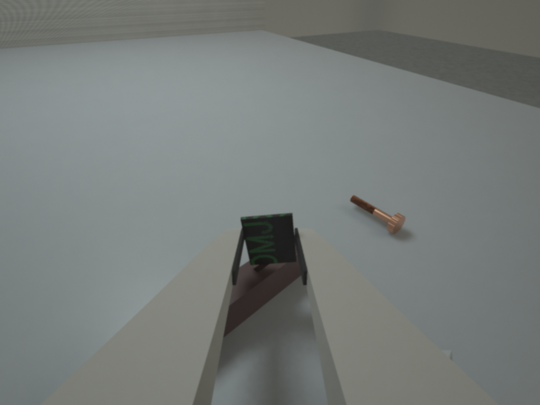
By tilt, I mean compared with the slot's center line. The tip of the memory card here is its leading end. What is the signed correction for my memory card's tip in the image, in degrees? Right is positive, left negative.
-6°

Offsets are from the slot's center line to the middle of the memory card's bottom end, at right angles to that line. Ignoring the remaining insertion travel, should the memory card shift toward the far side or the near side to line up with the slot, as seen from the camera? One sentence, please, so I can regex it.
It should shift toward the far side.

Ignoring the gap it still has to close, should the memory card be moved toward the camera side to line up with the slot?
No

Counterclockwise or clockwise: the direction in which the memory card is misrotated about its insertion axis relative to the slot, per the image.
clockwise

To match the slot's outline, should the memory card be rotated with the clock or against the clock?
against

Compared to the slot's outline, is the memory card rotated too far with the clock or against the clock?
with
